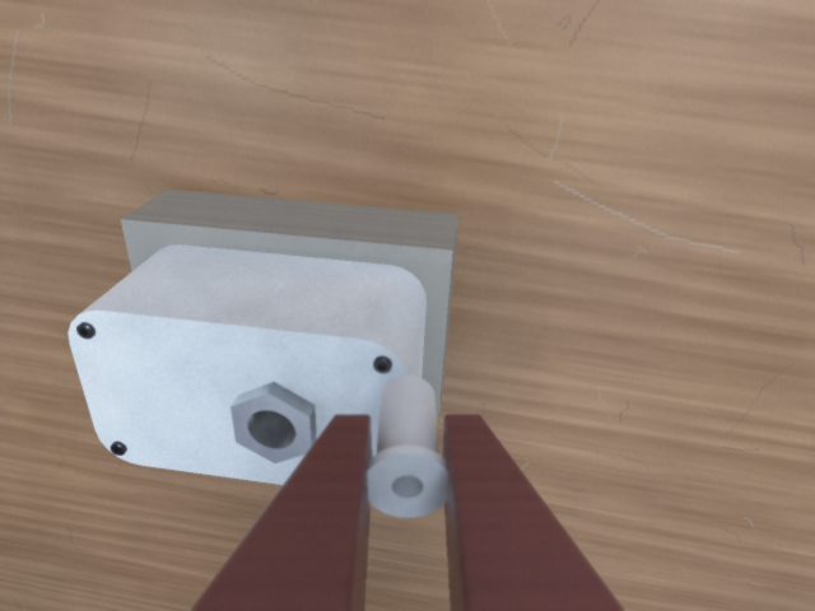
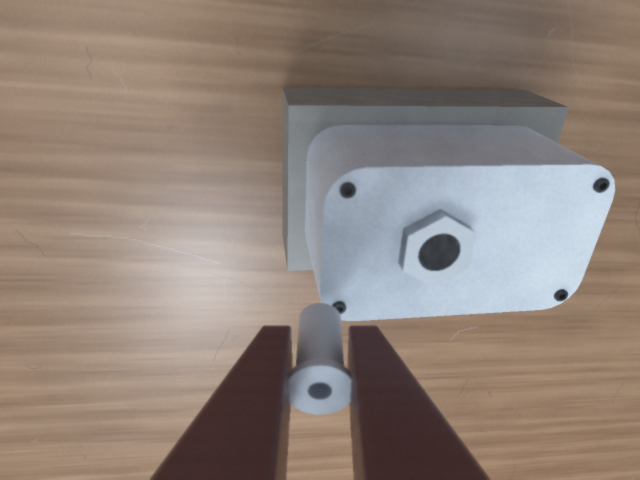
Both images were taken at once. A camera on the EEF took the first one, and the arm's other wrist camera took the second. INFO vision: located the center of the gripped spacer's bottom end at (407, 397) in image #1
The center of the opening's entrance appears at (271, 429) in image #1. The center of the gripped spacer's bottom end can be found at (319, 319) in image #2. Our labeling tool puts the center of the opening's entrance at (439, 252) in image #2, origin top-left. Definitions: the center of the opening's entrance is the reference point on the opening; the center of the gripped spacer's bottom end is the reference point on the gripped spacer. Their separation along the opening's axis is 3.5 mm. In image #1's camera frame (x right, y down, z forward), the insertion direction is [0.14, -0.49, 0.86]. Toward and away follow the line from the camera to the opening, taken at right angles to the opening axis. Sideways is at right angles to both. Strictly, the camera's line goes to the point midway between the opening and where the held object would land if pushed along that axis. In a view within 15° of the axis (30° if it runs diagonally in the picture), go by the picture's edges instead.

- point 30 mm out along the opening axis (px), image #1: (215, 540)
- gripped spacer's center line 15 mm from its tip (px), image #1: (407, 450)
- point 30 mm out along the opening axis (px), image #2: (493, 329)
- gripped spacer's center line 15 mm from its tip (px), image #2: (319, 361)
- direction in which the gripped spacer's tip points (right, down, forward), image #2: [0.00, -0.49, 0.87]
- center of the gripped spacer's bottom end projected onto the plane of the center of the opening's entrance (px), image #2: (318, 311)
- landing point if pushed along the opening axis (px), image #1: (409, 386)
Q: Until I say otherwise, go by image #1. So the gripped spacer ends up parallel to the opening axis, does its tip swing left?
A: no
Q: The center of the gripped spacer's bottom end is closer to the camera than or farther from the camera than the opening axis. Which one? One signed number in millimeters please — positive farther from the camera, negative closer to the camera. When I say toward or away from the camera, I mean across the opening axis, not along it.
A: -25.1
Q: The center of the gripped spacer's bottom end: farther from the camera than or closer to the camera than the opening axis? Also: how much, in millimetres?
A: 25.1 mm closer
